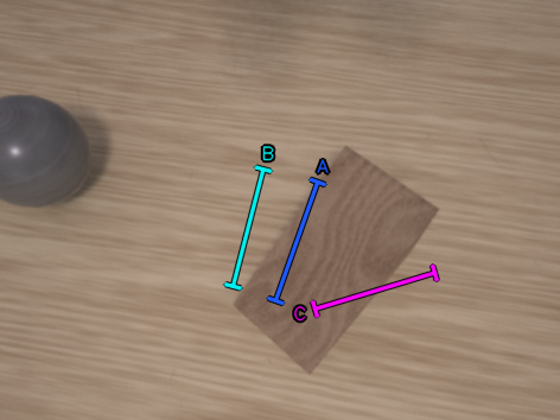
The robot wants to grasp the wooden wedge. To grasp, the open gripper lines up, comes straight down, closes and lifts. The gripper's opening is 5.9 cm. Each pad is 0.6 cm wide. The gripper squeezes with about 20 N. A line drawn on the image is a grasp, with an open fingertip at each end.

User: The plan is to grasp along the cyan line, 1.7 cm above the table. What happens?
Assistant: The fingers miss it, and close on air.
